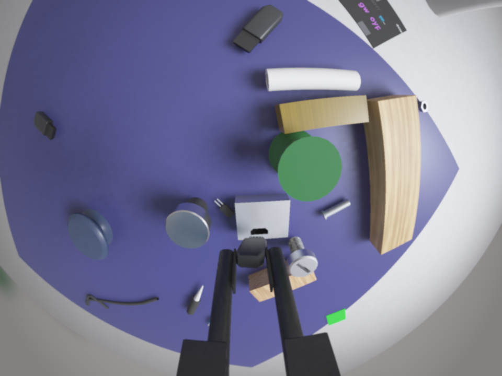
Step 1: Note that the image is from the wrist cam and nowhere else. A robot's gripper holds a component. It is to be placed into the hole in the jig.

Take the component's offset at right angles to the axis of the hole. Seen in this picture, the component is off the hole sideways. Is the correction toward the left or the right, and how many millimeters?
Toward the right, 3.6 mm
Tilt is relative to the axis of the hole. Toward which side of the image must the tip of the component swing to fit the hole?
Left
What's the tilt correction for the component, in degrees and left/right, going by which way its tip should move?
7.8° left
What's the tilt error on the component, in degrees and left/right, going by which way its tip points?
7.8° right
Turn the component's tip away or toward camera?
toward
